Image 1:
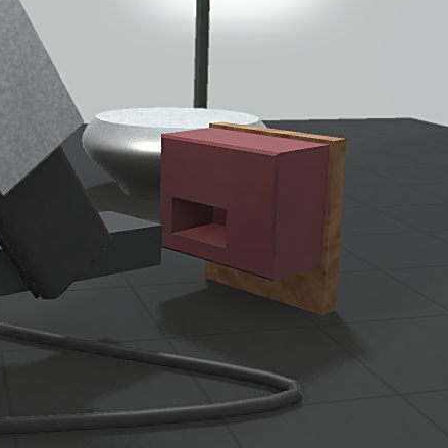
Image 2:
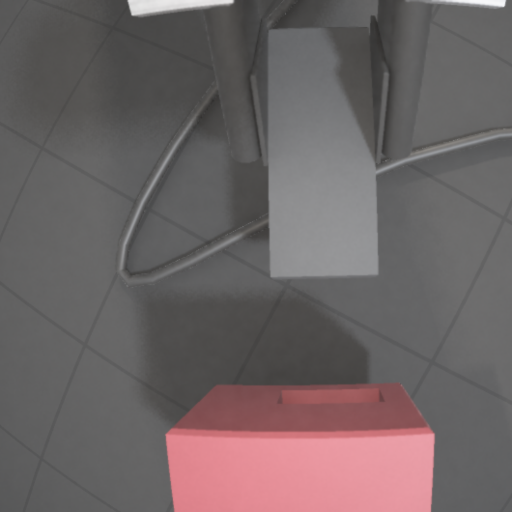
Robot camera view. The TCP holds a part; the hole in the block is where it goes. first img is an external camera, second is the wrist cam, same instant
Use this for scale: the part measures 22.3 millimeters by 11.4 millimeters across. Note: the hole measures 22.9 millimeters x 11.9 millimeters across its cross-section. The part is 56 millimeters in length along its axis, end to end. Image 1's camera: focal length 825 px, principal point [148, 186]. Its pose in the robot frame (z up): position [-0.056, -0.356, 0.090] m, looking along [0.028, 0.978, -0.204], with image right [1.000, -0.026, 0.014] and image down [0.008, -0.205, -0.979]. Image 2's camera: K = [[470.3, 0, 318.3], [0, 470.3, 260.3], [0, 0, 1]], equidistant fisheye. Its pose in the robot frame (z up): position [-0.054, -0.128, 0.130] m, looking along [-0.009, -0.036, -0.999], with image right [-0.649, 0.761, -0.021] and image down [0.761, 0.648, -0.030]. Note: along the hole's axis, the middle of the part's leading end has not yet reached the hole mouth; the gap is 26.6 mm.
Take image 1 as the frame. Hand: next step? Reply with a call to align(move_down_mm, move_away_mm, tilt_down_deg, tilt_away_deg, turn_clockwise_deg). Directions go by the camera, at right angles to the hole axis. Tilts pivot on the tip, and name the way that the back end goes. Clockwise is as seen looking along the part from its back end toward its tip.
align(-0.3, 0.8, 3, 1, 1)
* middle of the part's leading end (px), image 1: [136, 236]
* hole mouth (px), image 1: [198, 221]
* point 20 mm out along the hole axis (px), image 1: [150, 232]
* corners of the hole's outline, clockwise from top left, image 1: [172, 196], [226, 209], [225, 248], [171, 233]
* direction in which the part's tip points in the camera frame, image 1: [0.73, -0.08, 0.68]
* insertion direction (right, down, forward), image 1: [0.73, -0.13, 0.67]
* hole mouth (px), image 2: [330, 396]
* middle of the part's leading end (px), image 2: [324, 277]
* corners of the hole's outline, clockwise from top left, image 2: [282, 390], [379, 388], [385, 401], [276, 403]
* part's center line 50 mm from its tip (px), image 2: [319, 58]
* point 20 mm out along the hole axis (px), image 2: [328, 307]
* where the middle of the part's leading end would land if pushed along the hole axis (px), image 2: [326, 396]
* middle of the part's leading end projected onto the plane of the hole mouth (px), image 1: [200, 222]
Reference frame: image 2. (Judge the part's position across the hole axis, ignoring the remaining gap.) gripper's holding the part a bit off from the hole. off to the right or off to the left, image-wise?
to the left
